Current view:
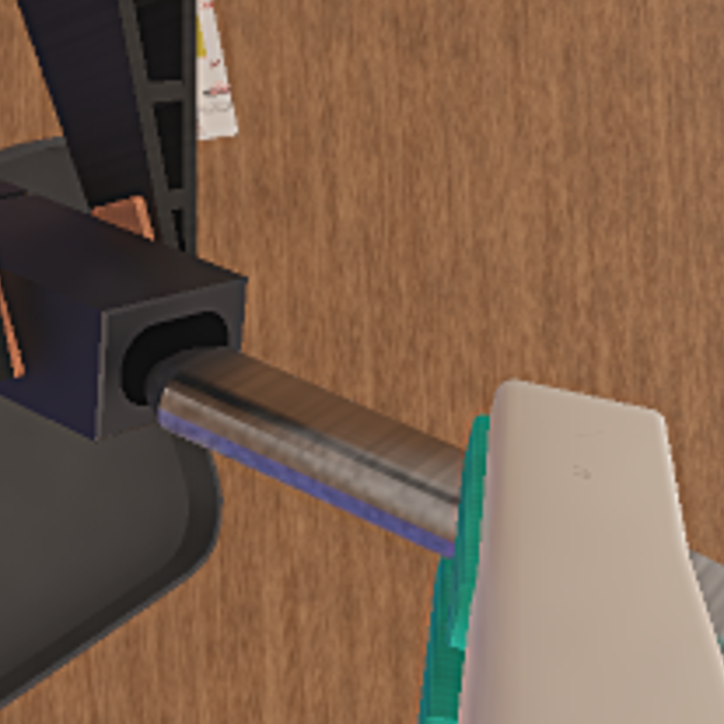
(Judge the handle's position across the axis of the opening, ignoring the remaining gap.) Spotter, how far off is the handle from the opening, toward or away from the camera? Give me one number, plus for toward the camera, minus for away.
+2.4 mm
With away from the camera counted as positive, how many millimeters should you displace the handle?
2.4 mm
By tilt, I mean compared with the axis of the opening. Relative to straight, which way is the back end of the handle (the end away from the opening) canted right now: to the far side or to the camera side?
Far side
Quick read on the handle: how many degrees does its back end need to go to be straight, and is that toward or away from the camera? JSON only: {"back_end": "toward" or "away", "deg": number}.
{"back_end": "toward", "deg": 12}
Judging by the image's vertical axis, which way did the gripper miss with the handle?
Down
